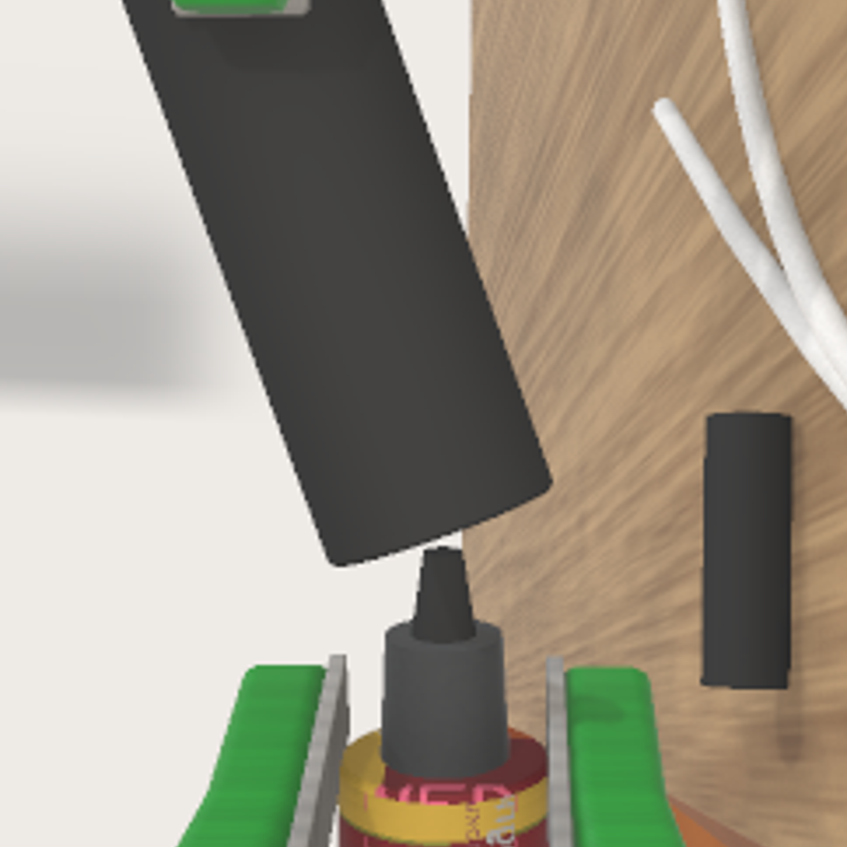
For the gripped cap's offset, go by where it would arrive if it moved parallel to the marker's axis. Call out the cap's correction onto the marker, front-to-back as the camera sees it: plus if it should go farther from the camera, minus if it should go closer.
+23.8 mm

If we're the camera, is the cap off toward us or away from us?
toward us

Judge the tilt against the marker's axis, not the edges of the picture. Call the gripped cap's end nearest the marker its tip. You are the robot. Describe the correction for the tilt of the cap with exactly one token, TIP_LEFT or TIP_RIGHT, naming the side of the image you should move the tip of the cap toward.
TIP_LEFT

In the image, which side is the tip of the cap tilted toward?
Right

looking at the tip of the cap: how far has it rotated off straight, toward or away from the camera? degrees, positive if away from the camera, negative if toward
-8°

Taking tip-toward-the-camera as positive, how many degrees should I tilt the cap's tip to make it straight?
-8 degrees

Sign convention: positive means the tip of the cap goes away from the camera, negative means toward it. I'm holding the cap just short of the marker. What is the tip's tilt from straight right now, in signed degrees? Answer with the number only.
-8
